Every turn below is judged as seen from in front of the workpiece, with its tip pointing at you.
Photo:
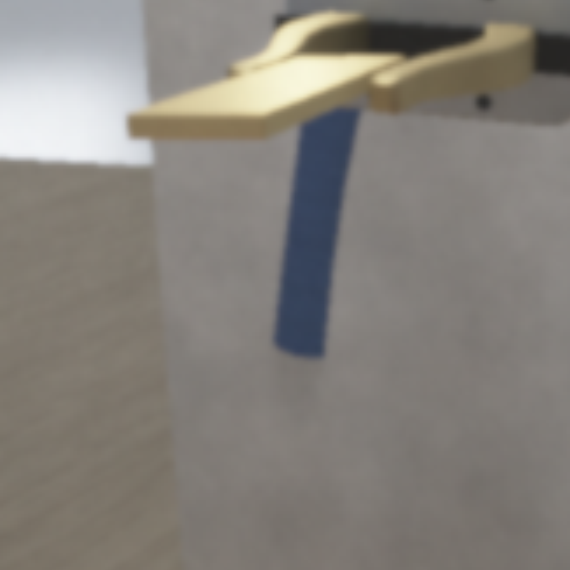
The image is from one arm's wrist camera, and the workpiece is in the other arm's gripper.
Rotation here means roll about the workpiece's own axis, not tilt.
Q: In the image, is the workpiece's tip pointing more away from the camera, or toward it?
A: Toward
